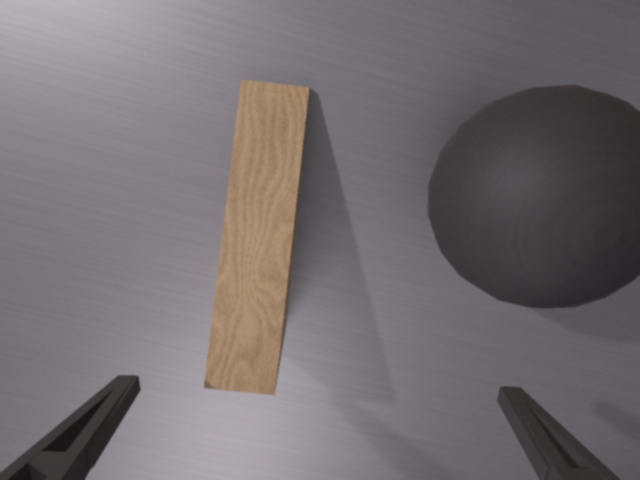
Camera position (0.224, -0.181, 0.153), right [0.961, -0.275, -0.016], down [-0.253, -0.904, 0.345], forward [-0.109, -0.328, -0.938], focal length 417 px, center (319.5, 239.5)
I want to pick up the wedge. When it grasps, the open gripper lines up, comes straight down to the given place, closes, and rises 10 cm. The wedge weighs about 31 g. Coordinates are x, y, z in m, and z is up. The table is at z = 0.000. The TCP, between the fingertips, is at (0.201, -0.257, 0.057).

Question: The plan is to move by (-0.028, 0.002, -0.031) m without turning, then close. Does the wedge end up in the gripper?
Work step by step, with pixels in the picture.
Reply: Open fingertips: (102, 337) and (384, 345)
Their height above the table: 0.026 m
Way in: clear.
The fingers overlap it by 0.017 m from their tips.
Width at the pads: 0.023 m
Once gripped, the pads press on it about 5° from head-on.
Weight: about 31 g
Center of mass: (259, 262), 0.026 m horizontally from the middle of where it's gripped
The pads can hold that.
Answer: Yes.
